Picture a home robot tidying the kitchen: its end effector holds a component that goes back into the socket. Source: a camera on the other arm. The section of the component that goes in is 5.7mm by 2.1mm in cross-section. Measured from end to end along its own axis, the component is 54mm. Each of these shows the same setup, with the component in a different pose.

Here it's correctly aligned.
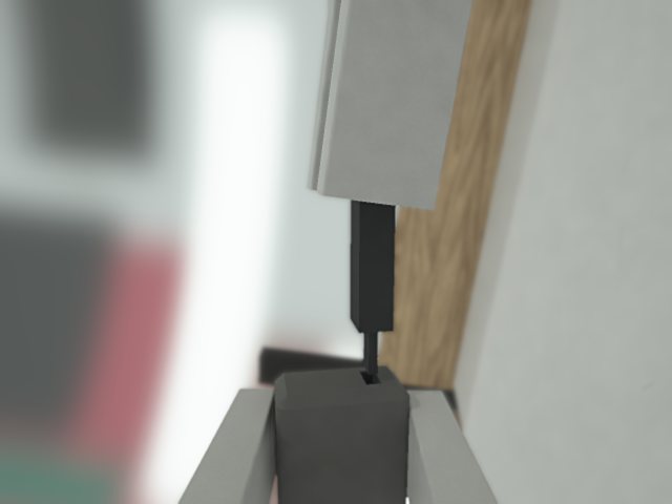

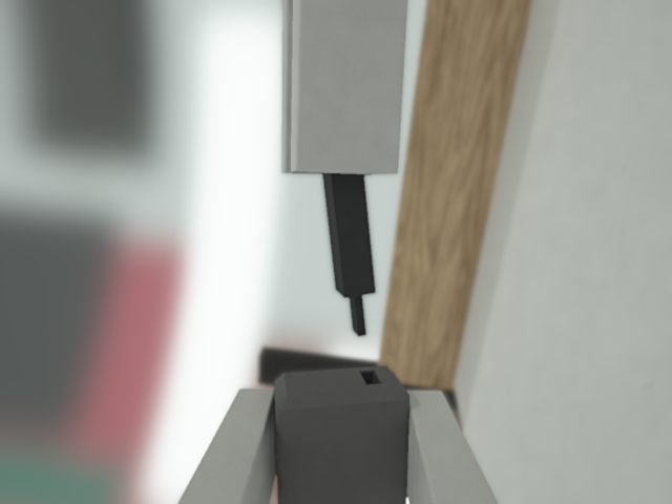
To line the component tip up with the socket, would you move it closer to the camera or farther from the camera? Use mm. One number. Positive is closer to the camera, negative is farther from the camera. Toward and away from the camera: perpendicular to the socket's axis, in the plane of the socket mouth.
9.2
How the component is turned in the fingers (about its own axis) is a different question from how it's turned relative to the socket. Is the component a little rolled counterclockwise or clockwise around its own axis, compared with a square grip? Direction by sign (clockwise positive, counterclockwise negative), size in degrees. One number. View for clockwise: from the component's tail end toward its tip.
0

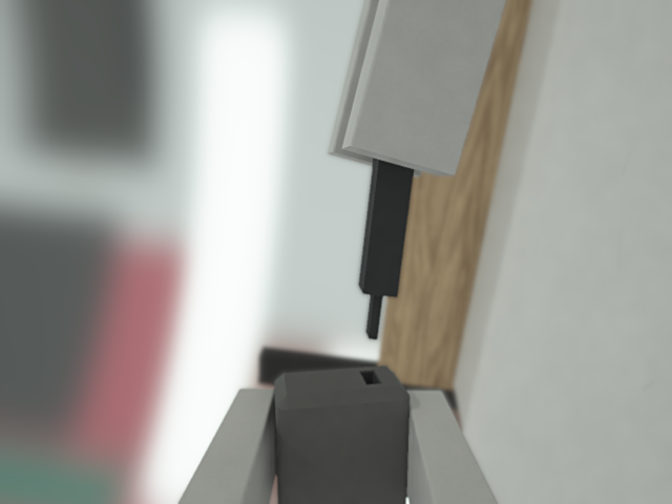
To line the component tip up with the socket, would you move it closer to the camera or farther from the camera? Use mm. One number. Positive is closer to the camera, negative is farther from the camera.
1.7
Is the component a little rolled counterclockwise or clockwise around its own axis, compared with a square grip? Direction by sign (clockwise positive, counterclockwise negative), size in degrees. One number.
7

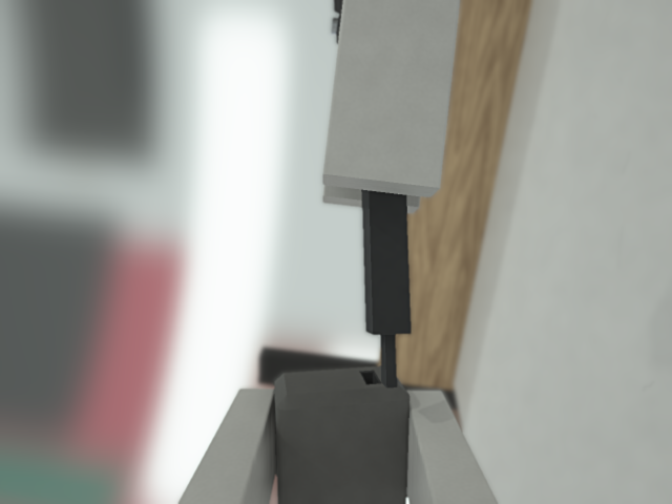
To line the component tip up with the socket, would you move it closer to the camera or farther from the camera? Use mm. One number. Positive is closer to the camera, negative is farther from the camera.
-11.6
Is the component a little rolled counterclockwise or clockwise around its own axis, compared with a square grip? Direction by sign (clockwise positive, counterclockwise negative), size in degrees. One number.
-4

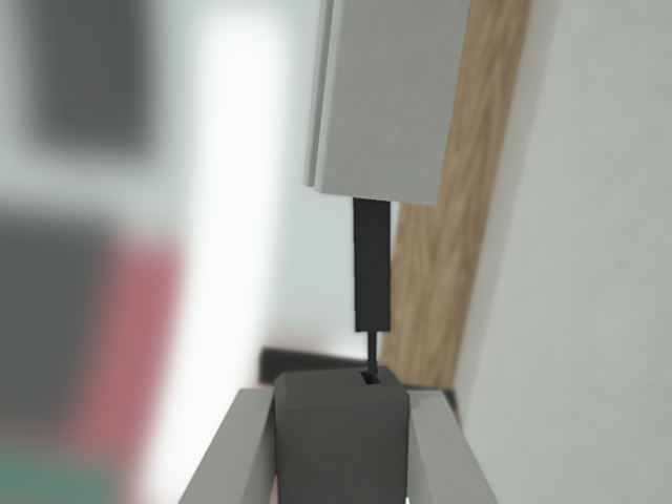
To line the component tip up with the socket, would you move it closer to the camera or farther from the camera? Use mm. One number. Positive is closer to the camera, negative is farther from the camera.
-2.4
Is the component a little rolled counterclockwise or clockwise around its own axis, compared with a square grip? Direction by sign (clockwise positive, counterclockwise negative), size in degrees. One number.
12

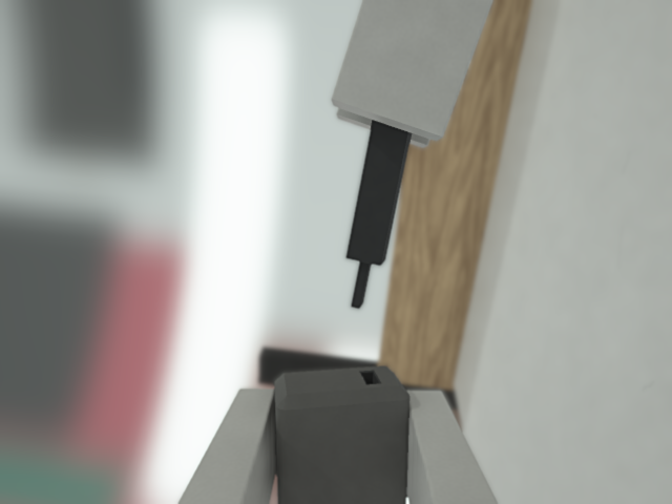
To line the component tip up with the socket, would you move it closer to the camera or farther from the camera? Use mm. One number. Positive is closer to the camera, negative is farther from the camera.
-0.6
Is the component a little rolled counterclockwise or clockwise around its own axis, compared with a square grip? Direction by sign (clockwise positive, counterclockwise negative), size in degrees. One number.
9

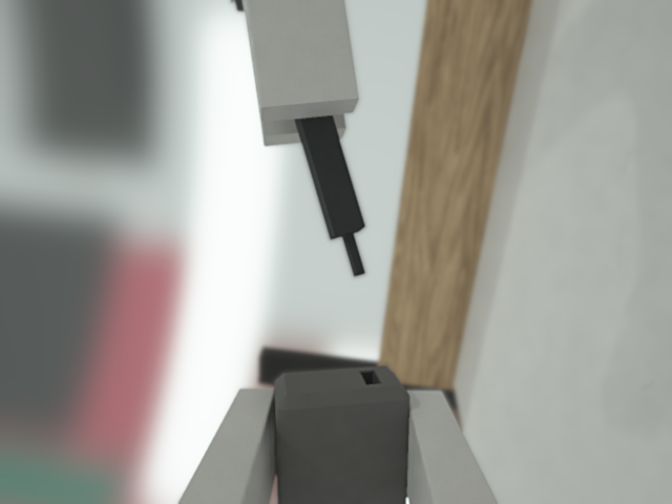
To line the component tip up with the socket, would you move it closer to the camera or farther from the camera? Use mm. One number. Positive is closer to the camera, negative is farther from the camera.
9.7
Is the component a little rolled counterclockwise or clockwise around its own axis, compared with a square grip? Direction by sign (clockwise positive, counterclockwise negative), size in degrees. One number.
0

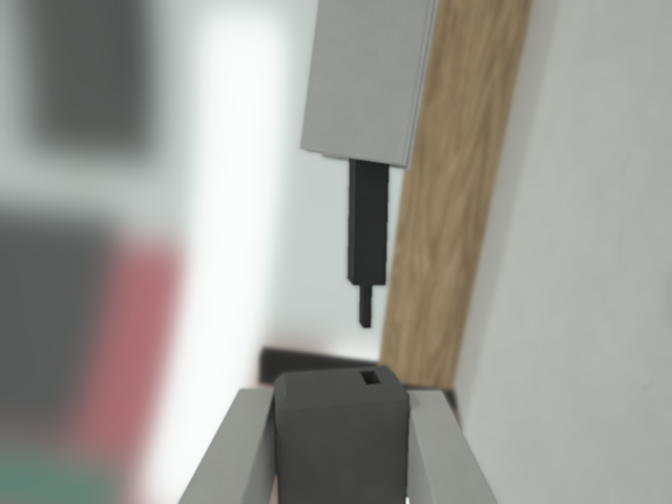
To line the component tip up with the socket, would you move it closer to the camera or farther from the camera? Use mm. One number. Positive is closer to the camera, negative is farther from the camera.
7.2
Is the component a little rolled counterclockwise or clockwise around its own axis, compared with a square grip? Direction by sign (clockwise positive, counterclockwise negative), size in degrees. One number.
-18
